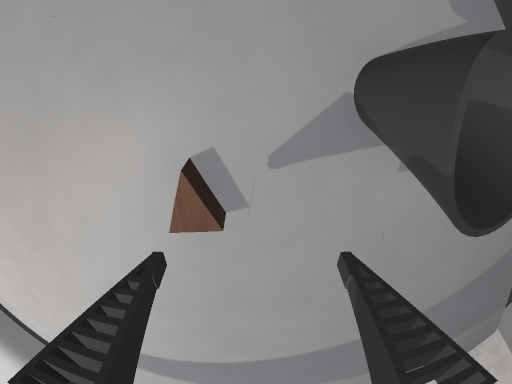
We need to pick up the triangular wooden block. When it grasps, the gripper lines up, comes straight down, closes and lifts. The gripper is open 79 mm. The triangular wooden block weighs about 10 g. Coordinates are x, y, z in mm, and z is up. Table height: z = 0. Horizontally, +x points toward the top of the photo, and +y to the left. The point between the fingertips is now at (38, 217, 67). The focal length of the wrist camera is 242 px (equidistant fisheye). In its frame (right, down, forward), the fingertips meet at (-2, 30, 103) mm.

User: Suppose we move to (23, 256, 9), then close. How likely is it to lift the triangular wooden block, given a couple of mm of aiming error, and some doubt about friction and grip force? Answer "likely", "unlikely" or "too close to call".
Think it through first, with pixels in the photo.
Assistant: Open fingertips: (142, 214) and (252, 216)
Their height above the table: 9 mm
Way in: clear.
The fingers overlap it by 12 mm from their tips.
Width at the pads: 35 mm
Once gripped, the pads press on it about 10° from head-on.
Weight: about 10 g
Center of mass: (194, 204), 10 mm horizontally from the middle of where it's gripped
The pads can hold that.
Answer: likely

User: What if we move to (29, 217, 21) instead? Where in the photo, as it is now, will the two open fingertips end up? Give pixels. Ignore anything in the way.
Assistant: (188, 217) and (315, 217)
